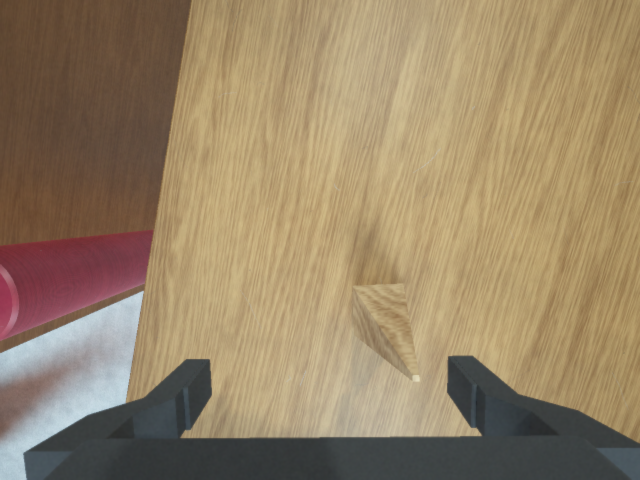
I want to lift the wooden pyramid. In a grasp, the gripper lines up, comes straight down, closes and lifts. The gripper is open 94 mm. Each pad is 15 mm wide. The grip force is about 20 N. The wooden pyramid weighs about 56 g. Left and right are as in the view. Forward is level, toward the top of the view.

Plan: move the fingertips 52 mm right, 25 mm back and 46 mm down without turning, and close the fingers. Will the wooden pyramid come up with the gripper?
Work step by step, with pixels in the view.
Open fingertips: [335, 373] and [503, 371]
Their height above the table: 110 mm
Way in: clear.
The fingers overlap it by 3 mm from their tips.
Width at the pads: 4 mm
Once gripped, the pads press on it about 10° from head-on.
Weight: about 56 g
Center of mass: [385, 321], 0 mm horizontally from the middle of where it's gripped
The pads can hold that.
Answer: Yes.
